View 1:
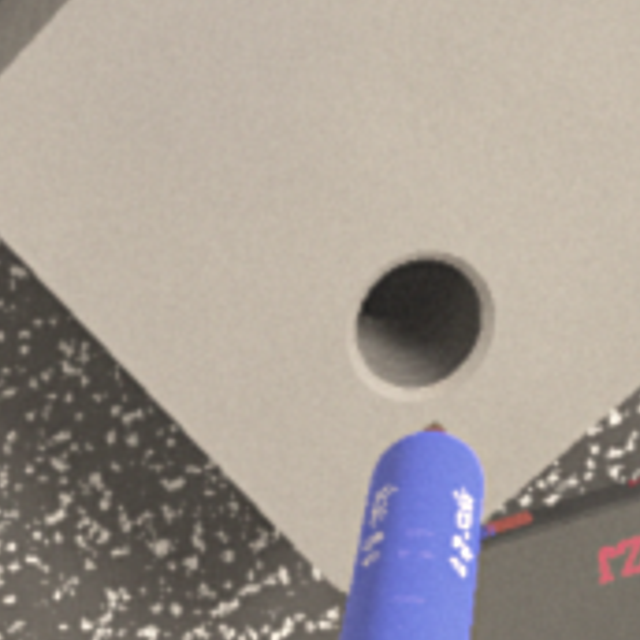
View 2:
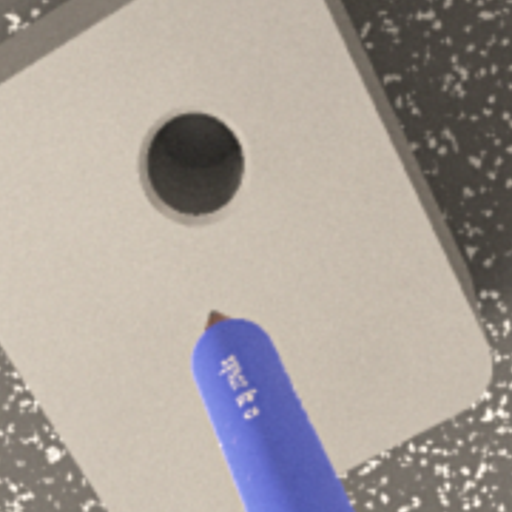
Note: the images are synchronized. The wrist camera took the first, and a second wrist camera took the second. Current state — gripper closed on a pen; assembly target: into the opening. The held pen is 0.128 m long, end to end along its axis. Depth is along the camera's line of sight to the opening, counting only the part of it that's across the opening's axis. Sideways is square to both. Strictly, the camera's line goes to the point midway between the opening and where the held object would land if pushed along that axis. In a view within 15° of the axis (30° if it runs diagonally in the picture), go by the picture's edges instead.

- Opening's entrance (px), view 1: [420, 328]
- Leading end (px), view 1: [435, 427]
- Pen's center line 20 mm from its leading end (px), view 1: [421, 522]
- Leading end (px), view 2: [213, 314]
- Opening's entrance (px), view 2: [195, 167]
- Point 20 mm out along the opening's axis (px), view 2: [190, 216]
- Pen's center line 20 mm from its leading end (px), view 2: [245, 387]
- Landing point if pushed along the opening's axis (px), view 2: [218, 210]
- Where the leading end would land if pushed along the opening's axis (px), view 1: [381, 283]
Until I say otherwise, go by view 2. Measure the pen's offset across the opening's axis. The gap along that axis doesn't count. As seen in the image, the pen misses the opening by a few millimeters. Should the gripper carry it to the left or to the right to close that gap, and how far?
To the left, 3.4 mm
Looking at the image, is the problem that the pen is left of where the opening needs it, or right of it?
It's right of it.
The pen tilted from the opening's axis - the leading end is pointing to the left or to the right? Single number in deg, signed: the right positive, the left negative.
-11
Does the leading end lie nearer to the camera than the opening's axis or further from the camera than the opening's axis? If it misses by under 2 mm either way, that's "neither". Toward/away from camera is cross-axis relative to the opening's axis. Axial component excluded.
Further
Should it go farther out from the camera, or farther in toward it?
Farther in toward the camera, 5.0 mm.
